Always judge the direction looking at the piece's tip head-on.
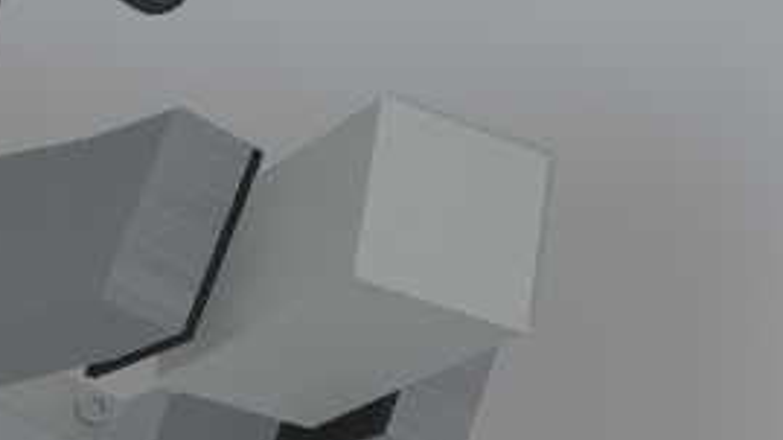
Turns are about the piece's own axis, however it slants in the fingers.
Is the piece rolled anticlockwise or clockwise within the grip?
anticlockwise
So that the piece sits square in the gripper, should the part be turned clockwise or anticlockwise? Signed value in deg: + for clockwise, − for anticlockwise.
10
